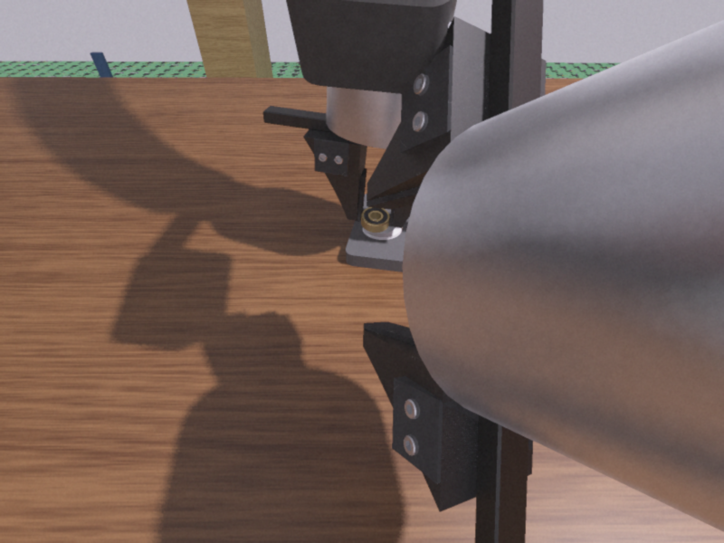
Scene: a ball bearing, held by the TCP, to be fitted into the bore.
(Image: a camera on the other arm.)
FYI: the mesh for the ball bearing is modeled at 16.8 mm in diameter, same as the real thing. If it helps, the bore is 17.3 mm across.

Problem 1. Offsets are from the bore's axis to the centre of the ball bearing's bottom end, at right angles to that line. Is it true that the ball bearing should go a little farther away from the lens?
Yes
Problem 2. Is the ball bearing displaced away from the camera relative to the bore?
No
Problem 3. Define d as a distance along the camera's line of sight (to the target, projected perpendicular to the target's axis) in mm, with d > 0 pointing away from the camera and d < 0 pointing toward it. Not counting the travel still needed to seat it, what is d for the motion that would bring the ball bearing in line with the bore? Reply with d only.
6.2
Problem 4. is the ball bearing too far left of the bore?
yes
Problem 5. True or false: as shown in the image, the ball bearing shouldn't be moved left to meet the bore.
True
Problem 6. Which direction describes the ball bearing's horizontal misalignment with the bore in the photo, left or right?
Left
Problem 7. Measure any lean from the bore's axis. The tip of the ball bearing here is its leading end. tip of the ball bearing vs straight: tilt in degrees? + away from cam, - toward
+8.3°
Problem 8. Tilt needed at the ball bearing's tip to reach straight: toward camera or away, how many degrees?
Toward, 8.3°
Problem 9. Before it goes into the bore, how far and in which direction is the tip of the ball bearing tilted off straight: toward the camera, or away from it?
8.3° away from the camera
